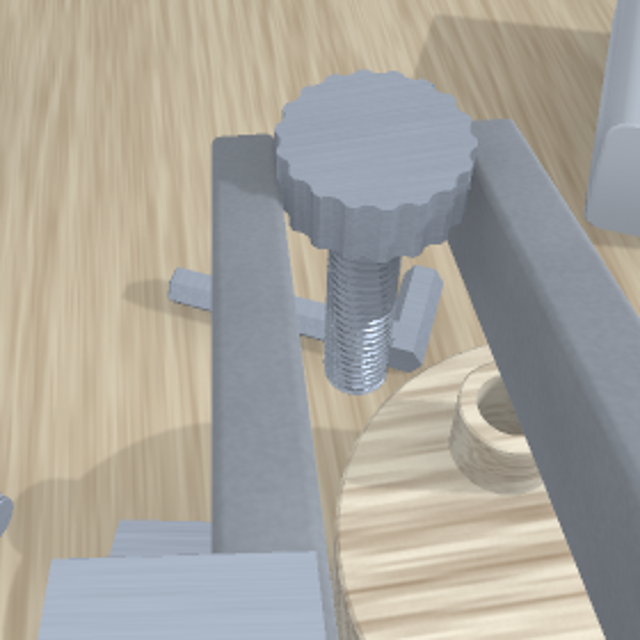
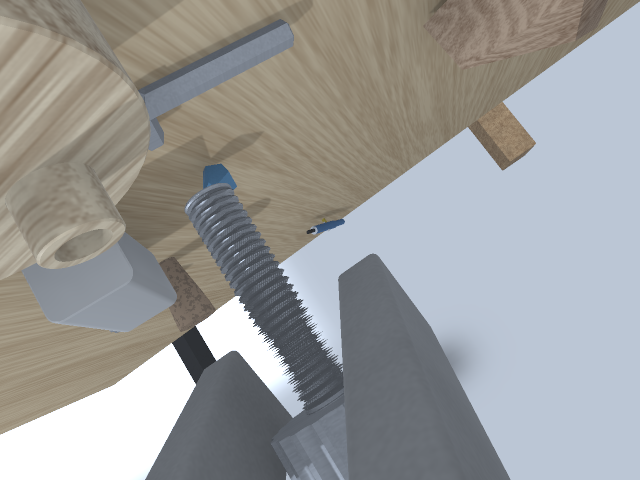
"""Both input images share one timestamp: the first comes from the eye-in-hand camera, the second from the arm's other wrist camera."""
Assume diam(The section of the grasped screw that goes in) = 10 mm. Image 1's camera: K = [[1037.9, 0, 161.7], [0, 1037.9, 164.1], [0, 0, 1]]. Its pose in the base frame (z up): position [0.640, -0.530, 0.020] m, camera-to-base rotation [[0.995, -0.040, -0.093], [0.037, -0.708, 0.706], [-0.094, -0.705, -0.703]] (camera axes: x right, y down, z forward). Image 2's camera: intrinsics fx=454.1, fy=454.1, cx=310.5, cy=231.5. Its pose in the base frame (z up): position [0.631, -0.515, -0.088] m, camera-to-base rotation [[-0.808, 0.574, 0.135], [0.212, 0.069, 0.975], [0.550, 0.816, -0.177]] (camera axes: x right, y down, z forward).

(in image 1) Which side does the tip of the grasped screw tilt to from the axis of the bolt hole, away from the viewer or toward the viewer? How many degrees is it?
1° away
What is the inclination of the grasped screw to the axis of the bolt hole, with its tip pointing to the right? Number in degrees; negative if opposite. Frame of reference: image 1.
-1
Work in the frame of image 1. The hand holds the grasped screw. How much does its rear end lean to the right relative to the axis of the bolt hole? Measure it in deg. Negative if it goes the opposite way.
1
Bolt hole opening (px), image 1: (512, 404)
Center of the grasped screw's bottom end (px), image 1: (355, 369)
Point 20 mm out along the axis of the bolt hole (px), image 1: (532, 328)
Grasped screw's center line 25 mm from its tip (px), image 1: (363, 270)
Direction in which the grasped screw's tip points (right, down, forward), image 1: [0.09, 0.69, 0.72]
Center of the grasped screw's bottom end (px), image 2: (207, 197)
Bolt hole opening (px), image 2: (84, 245)
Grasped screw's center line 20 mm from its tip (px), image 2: (263, 288)
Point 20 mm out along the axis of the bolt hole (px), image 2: (135, 336)
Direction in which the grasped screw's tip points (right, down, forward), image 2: [-0.54, -0.82, 0.20]
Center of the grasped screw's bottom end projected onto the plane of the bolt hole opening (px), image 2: (191, 173)
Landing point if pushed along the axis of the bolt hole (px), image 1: (353, 389)
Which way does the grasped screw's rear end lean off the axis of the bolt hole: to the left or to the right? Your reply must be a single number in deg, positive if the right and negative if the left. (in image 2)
-1
